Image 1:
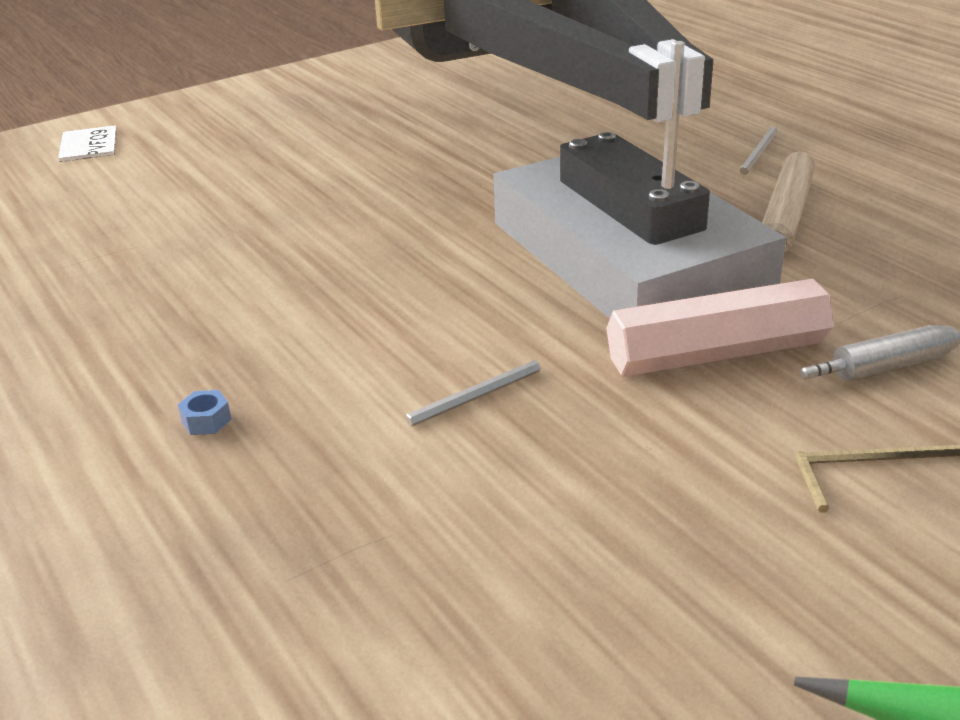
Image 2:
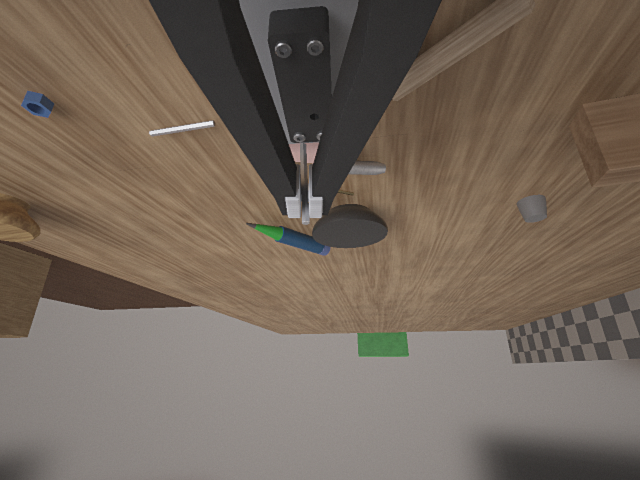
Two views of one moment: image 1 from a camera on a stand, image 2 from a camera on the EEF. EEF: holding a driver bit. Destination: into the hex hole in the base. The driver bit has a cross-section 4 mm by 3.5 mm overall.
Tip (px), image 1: [667, 186]
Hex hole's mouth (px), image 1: [658, 177]
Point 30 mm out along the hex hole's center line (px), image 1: [663, 92]
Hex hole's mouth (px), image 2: [314, 116]
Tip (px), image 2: [303, 145]
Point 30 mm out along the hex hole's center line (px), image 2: [314, 168]
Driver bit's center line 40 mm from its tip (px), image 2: [305, 211]
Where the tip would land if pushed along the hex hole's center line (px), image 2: [303, 138]
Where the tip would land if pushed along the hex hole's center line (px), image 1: [666, 199]
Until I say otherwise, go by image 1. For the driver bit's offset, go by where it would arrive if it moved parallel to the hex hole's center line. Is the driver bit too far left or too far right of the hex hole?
right
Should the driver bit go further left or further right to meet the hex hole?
left
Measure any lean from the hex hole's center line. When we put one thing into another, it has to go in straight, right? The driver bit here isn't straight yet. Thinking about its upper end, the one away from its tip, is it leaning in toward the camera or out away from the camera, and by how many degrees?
Out away from the camera, 3 degrees.
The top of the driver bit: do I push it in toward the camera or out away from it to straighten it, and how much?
In toward the camera, 3 degrees
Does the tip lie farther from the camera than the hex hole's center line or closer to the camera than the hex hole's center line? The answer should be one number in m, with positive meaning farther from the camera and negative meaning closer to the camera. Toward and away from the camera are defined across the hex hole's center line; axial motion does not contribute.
-0.016
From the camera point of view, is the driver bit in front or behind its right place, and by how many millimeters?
In front, 16 mm
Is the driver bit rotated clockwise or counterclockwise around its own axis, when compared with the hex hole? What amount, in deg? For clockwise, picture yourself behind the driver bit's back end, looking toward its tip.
Hard to tell from this view: probably between 35° clockwise and 0°. A closer look or another angle would help.
